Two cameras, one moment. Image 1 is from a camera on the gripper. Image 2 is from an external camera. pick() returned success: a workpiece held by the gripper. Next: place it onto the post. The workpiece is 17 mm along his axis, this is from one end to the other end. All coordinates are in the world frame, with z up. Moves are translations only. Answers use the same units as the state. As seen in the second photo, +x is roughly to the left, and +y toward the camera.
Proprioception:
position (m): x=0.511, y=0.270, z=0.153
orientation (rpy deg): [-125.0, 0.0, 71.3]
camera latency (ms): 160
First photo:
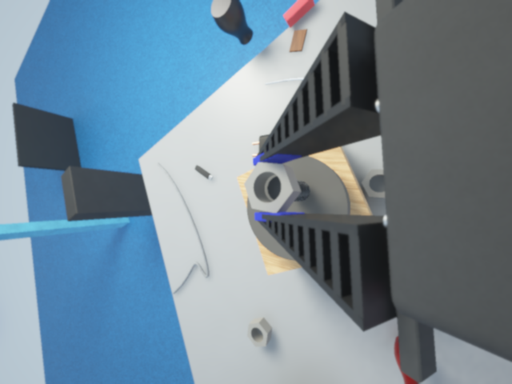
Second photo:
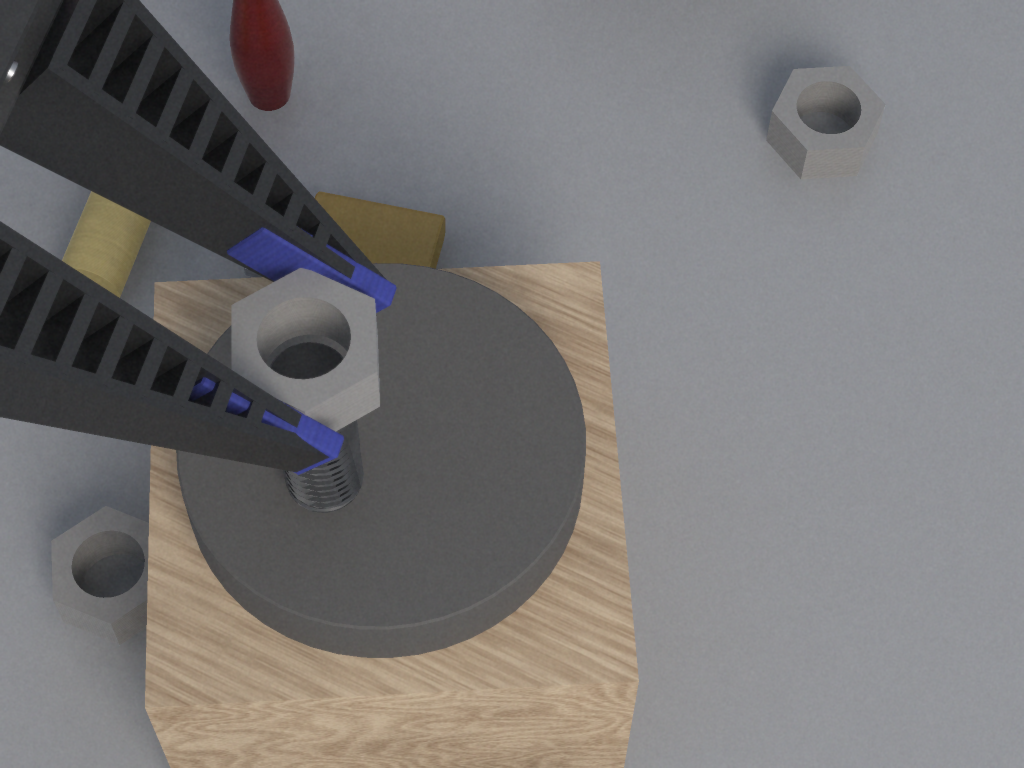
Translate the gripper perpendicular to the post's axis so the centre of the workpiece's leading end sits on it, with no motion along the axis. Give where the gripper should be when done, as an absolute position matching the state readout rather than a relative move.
x=0.511, y=0.270, z=0.153
